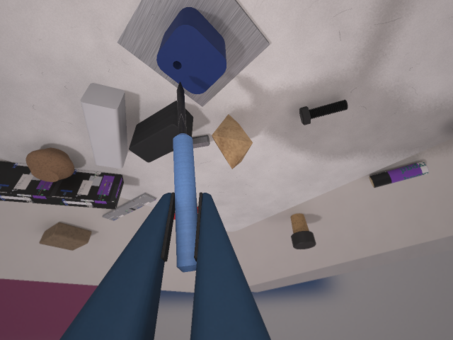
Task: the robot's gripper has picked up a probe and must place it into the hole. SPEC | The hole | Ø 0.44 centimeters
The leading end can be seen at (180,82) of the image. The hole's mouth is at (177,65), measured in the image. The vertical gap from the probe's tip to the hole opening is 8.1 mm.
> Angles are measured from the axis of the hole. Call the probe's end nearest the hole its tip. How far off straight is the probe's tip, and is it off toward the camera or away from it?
13.3°, toward the camera
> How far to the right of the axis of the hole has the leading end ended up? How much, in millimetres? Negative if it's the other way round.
2.9
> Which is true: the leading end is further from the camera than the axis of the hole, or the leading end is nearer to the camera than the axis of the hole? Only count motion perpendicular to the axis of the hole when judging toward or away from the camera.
further
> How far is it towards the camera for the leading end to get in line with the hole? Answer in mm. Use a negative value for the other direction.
3.9
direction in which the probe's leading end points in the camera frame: [-0.12, -0.92, 0.36]
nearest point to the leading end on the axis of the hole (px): (175,73)
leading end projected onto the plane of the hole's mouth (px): (181,73)
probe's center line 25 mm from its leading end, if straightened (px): (174,113)
